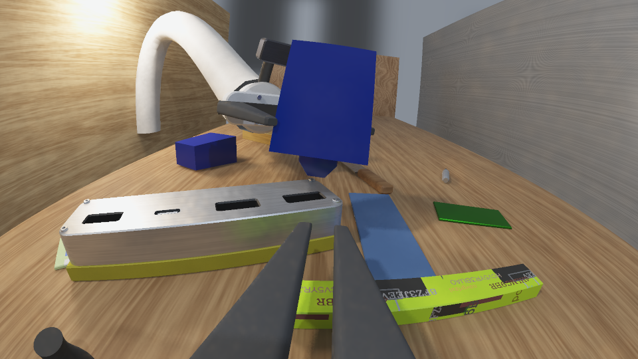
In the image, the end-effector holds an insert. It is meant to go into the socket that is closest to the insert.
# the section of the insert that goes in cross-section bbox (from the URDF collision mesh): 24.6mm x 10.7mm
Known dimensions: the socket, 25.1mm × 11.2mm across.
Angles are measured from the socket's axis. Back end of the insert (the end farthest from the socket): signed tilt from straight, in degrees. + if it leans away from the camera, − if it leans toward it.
2°
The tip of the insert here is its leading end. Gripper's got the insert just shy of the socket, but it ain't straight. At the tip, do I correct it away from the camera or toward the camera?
Away
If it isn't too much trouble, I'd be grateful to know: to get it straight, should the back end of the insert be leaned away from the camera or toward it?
Toward
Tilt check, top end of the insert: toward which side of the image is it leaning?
Right
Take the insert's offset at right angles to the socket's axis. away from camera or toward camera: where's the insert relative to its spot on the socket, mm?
away from camera, 8 mm
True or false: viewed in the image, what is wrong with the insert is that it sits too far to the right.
True
